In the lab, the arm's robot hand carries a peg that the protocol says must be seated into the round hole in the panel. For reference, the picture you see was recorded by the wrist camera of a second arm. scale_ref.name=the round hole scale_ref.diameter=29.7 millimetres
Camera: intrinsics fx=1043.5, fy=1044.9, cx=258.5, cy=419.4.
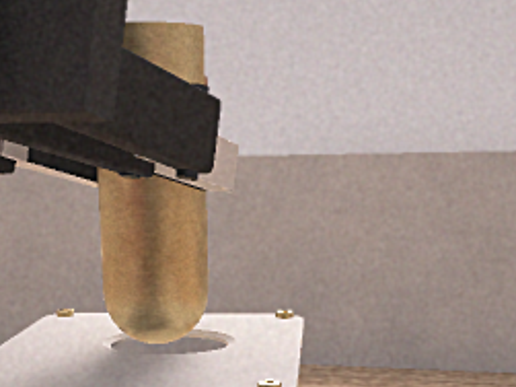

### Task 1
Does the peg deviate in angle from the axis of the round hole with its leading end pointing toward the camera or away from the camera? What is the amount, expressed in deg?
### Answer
0°
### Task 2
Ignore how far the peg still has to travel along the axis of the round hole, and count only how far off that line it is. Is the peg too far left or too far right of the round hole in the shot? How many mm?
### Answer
Left, 3.0 mm
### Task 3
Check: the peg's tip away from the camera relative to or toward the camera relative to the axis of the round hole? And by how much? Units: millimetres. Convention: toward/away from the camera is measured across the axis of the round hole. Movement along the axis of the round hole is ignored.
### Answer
Can't tell exactly from this view: probably between 13.0 mm toward and 1.0 mm toward. A closer look or another angle would help.
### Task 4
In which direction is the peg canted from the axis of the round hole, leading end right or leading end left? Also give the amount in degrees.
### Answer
0°
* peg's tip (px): [157, 342]
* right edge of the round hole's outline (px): [227, 339]
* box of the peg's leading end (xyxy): [147, 340, 167, 344]
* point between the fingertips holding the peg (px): [163, 166]
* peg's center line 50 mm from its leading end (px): [151, 135]
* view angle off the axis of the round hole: 79°
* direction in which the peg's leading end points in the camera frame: [0.00, 0.96, 0.27]
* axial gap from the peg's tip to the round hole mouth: 0.4 mm
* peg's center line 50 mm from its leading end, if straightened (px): [151, 135]
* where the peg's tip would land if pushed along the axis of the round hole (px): [157, 343]
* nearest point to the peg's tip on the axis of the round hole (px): [169, 339]
